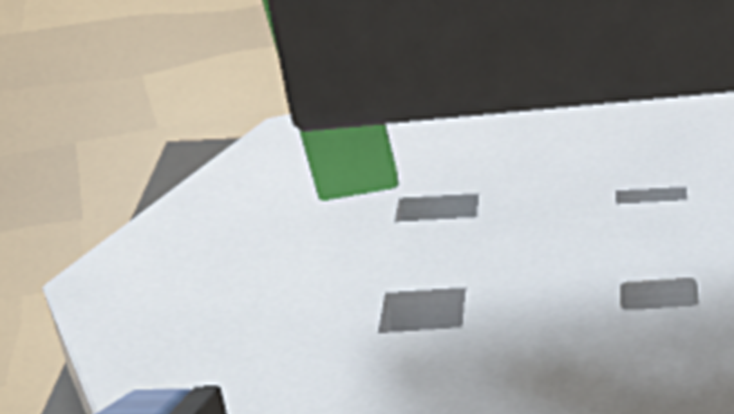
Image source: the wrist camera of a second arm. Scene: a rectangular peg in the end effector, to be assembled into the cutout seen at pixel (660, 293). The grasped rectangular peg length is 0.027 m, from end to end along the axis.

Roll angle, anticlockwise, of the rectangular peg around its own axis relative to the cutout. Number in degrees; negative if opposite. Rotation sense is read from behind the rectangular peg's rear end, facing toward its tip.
8
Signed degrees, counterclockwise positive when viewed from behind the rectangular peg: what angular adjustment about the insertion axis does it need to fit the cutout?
-8
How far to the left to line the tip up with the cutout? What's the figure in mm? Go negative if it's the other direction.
-31.7
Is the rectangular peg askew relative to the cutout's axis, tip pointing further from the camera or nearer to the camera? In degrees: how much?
nearer, 3 degrees
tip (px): (358, 185)
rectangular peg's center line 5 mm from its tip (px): (347, 144)
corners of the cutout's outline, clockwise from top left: (620, 282), (696, 277), (700, 304), (621, 310)
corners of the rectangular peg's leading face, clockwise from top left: (318, 182), (397, 168), (400, 189), (318, 203)
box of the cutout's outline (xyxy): [620, 277, 700, 310]
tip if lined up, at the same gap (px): (650, 174)
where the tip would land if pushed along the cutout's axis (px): (381, 306)
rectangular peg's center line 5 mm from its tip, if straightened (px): (351, 144)
